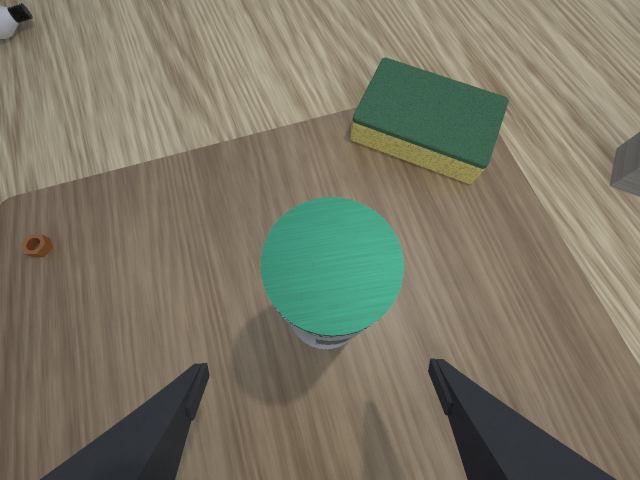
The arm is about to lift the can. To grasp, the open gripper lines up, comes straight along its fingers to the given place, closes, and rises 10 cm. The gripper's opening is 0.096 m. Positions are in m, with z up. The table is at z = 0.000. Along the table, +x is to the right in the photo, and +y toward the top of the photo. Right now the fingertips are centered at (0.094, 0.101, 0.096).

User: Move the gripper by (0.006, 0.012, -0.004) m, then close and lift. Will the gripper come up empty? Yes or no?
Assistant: Yes
